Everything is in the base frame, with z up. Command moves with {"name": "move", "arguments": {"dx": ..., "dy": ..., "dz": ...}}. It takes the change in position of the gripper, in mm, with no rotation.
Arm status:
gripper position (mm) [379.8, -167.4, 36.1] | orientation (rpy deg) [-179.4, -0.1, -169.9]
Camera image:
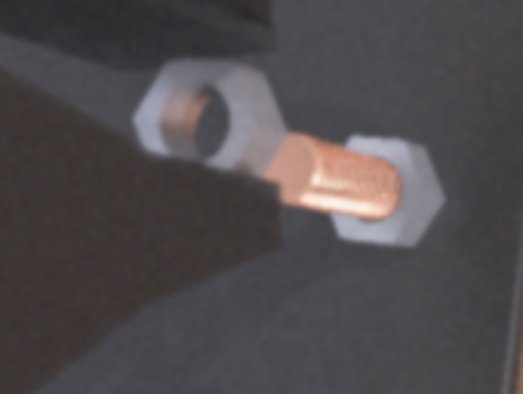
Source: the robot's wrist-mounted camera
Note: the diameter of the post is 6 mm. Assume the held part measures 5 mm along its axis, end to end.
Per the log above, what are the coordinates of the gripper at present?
[379.8, -167.4, 36.1]
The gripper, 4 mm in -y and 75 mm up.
{"name": "move", "arguments": {"dx": 0.0, "dy": -4.0, "dz": 75.0}}
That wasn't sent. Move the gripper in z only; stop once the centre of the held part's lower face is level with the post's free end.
{"name": "move", "arguments": {"dx": 0.0, "dy": 0.0, "dz": -8.9}}
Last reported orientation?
[-179.4, -0.1, -169.9]
